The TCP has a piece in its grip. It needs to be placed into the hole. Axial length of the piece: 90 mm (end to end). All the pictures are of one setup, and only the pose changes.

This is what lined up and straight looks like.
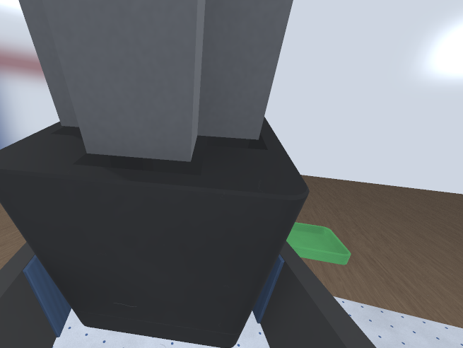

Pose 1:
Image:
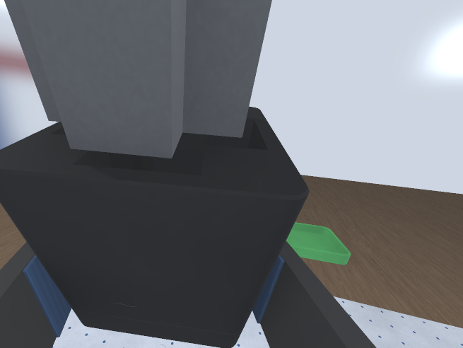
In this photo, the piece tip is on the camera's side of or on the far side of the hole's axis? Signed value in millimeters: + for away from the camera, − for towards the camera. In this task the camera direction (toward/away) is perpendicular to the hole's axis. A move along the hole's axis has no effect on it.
+1

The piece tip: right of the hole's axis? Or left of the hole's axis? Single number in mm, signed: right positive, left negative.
-3
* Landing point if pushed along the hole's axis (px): (152, 124)

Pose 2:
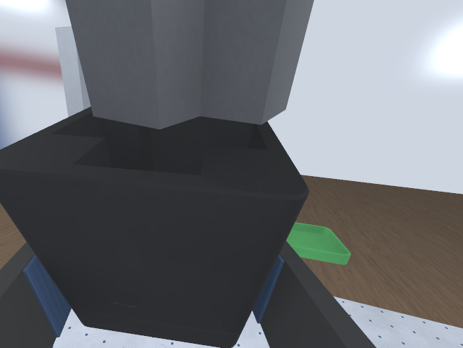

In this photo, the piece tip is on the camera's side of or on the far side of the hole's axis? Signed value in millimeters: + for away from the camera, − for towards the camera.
+3

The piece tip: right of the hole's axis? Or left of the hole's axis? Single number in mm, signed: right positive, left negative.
+5
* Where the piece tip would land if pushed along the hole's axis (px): (188, 122)
